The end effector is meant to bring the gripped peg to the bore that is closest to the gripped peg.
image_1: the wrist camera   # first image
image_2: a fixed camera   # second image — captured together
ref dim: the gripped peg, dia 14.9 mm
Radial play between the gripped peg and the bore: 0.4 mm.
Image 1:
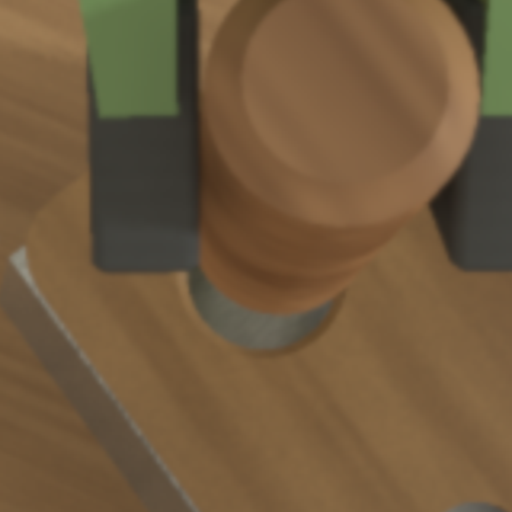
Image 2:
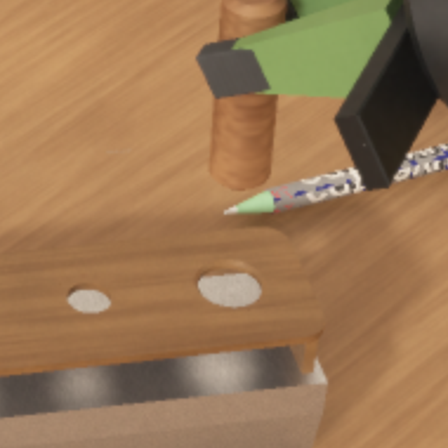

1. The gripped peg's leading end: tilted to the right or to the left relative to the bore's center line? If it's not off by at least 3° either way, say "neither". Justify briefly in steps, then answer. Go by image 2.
Leading end at (239, 175)
50 mm back along its center line: (253, 9)
If it were straight, that would be at (259, 8)
The difference has a component of 5.7 px to the left
At about 4.39 px/mm, that's 5.7 / 4.39 = 1.3 mm
Its tail end leans asin(1.3 / 50) = 1° that way, so its leading end points to the right
Answer: neither
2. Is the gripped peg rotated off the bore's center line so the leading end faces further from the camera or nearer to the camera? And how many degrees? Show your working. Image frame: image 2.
Leading end at (239, 175)
50 mm back along its center line: (253, 9)
If it were straight, that would be at (259, 8)
The difference has a component of 1.5 px nearer to the camera
At about 2.51 px/mm, that's 1.5 / 2.51 = 0.6 mm
Its tail end leans asin(0.6 / 50) = 1° that way, so its leading end points further from the camera
Answer: Further, 1°
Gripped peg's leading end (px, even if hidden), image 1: (278, 228)
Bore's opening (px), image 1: (262, 272)
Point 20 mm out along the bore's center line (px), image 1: (270, 242)
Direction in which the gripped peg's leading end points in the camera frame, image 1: [-0.03, 0.20, 0.98]
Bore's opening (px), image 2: (230, 283)
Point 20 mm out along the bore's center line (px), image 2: (237, 221)
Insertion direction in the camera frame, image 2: [0.01, 0.81, 0.59]
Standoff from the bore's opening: 34.2 mm
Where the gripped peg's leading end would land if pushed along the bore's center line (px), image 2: (226, 281)
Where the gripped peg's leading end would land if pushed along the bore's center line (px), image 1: (262, 282)
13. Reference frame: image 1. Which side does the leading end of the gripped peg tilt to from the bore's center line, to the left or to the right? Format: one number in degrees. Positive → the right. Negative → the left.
-1
